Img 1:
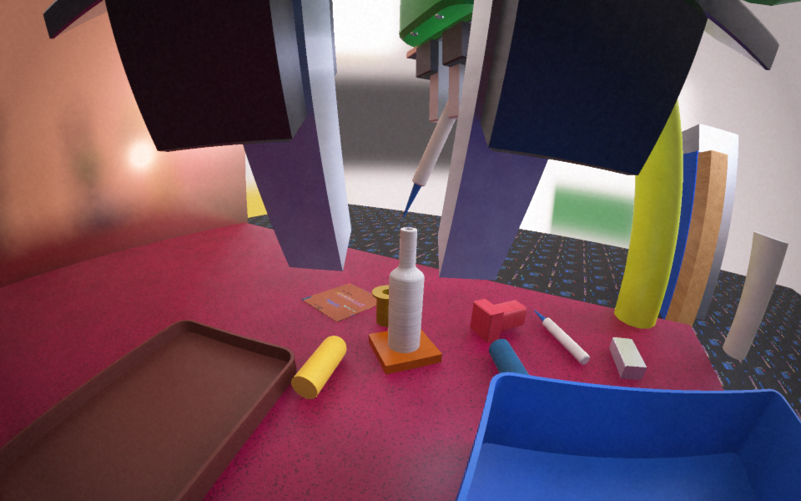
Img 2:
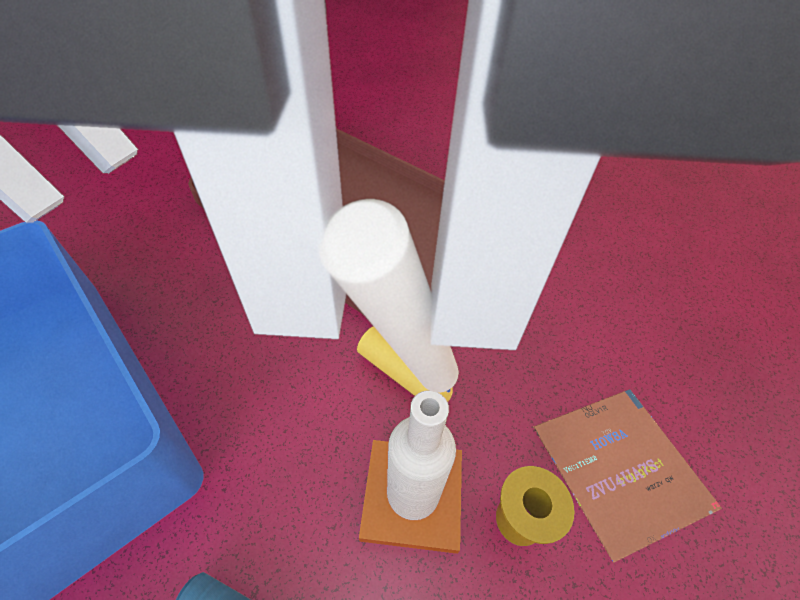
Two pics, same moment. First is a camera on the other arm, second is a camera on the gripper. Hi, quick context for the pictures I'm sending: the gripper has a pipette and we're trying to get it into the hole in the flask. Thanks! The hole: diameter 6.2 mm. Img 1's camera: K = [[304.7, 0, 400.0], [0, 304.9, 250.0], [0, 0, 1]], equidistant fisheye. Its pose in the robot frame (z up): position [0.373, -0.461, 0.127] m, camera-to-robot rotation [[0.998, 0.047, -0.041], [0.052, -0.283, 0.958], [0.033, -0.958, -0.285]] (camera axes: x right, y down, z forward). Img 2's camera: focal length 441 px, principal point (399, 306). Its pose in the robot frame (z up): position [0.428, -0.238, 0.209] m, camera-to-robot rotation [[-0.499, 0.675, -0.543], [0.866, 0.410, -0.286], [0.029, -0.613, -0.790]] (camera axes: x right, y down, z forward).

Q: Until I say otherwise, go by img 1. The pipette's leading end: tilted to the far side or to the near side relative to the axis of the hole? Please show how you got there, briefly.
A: If it were straight, the pipette would be seen about 80° from end-on
It's seen about 77° from end-on
Its tail end leans 80 - 77 = 3° to the near side, so its leading end points to the far side
Answer: far side
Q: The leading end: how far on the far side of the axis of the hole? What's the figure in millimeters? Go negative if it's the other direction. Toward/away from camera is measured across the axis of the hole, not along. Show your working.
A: Img 1: leading end at (403, 217), hole at (408, 229)
Img 2: leading end at (448, 390), hole at (429, 407)
Let g be the gap along the axis, d the offset away from img 1's camera, and s the offset to the right in img 1
s ≈ -4.1 mm
In img 1 it looks 8.0 mm out along the axis: 0.98 g + 0.22 d = 8.0
In img 2 it looks 4.6 mm across the axis (right is positive): 0.96 d - 0.27 s = 4.6
Solving: g = 7.3 mm, d = 3.6 mm
Answer: 3.6
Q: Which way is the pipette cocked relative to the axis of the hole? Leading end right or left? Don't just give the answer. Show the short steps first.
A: Leading end at (403, 217)
50 mm back along its center line: (432, 151)
If it were straight, that would be at (405, 144)
The difference has a component of 27.2 px right
At about 1.5 px/mm, that's 27.2 / 1.5 = 18.1 mm
Its tail end leans asin(18.1 / 50) = 21° that way, so its leading end points left
Answer: left
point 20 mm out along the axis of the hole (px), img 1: (409, 200)
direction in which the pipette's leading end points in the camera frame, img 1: [-0.39, 0.86, 0.33]
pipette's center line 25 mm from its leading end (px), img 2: (439, 373)
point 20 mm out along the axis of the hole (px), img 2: (436, 375)
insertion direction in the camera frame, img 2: [-0.03, 0.61, 0.79]
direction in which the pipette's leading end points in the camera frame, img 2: [0.20, 0.34, 0.92]
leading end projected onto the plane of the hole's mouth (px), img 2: (445, 401)
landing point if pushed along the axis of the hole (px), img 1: (402, 227)
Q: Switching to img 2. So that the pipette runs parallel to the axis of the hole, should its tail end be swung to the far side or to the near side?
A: far side
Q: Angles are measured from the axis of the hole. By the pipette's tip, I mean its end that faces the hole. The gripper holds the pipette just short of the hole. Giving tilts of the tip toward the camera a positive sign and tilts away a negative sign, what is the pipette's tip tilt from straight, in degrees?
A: -20°
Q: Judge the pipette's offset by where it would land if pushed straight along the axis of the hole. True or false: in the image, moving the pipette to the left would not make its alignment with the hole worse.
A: True
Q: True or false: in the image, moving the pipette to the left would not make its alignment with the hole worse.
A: True
